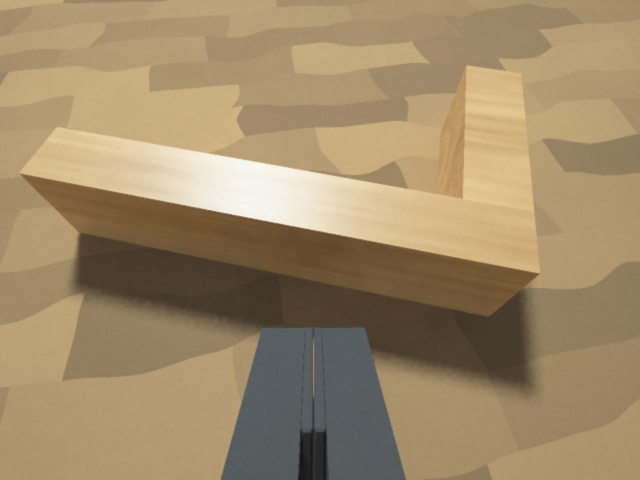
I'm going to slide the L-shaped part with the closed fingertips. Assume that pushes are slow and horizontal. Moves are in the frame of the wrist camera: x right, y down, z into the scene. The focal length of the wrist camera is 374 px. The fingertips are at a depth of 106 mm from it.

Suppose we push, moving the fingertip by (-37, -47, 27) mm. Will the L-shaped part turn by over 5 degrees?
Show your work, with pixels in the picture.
The push goes from (313, 349) to (211, 196).
In the picture, it goes mostly up.
The center of mass is at (341, 203).
The push's line passes left of the center of mass.
Pushing up, left of the center of mass, turns it clockwise.
Answer: Yes.
